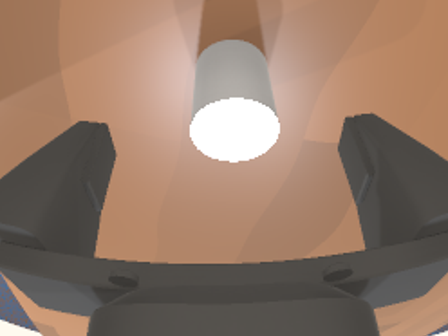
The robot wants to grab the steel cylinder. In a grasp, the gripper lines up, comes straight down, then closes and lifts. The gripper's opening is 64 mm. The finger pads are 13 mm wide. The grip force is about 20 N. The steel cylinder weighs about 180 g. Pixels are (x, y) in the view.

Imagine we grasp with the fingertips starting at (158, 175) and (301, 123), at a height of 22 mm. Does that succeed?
No
